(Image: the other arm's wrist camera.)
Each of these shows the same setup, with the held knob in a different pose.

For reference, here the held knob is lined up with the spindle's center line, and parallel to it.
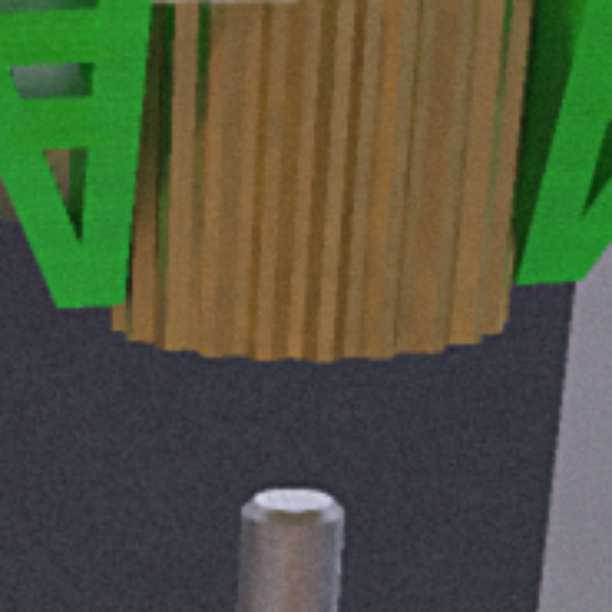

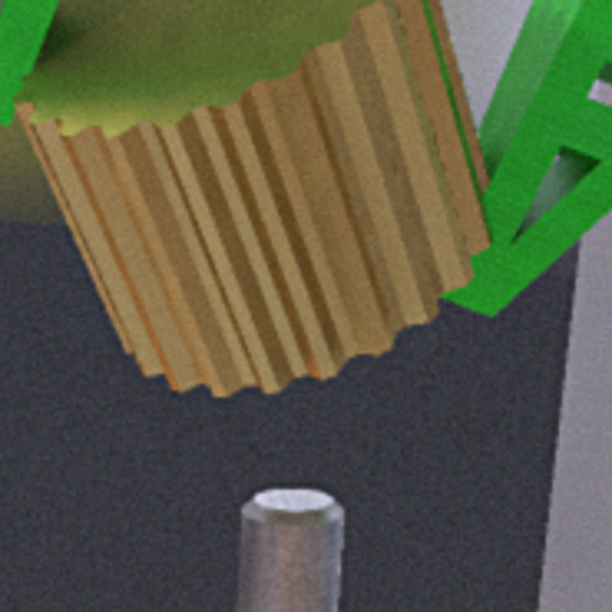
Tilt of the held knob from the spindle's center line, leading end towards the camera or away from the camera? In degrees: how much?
26.5° away

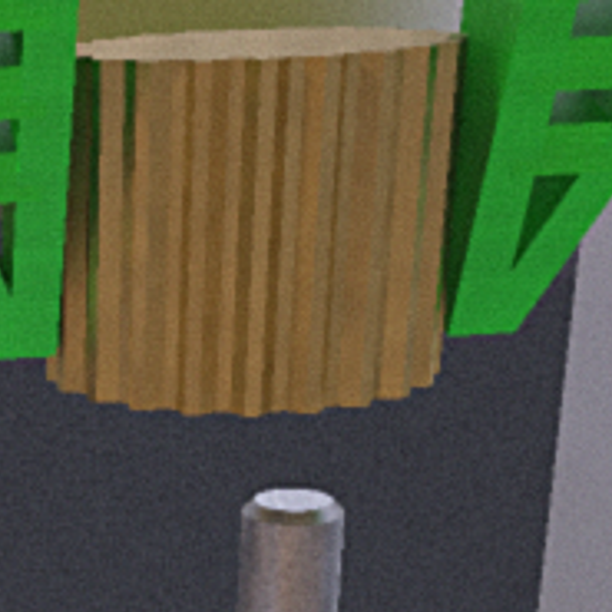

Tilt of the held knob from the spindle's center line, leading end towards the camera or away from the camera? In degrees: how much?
0.0°

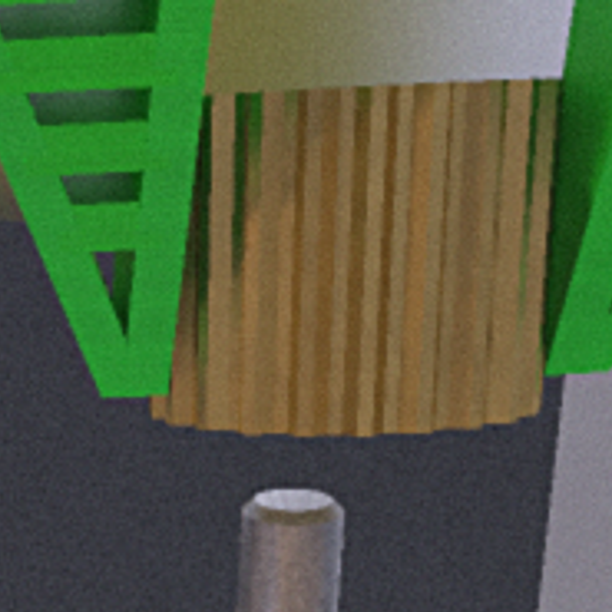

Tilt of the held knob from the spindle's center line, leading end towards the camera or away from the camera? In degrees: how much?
6.0° towards

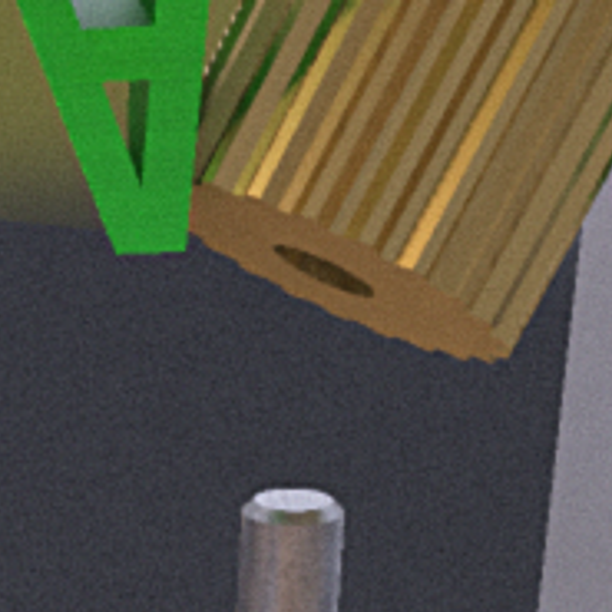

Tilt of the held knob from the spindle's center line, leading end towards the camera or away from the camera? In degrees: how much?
21.4° towards

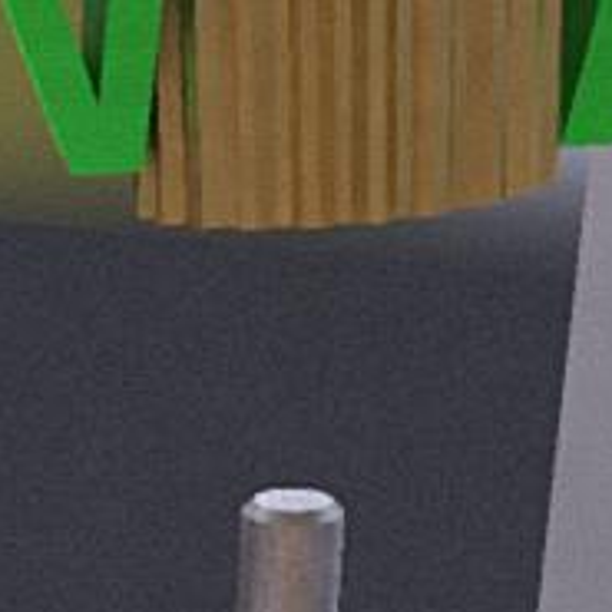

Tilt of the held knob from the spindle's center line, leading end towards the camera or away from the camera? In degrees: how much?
1.0° away

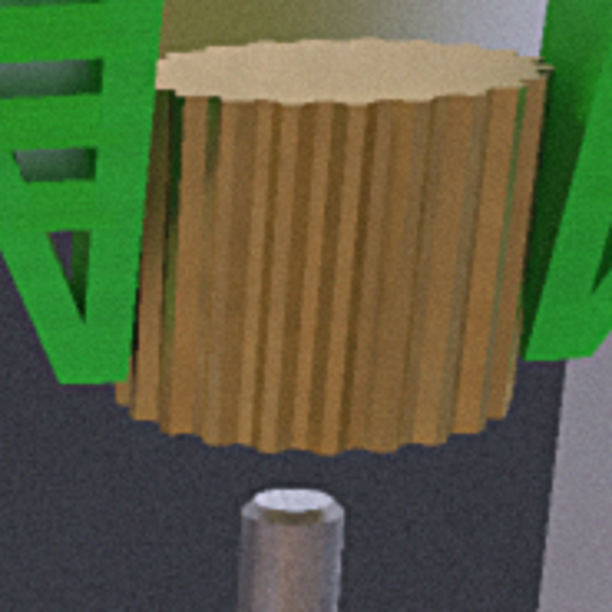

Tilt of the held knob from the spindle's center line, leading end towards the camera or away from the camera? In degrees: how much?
3.8° away

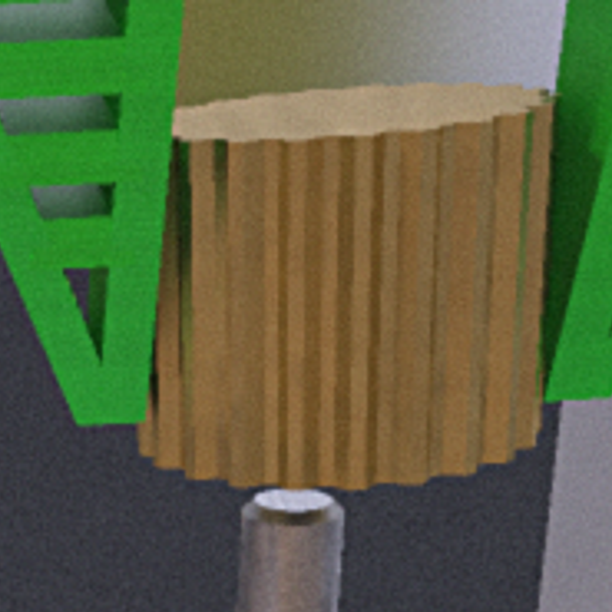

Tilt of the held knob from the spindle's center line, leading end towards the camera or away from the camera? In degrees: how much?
0.9° away
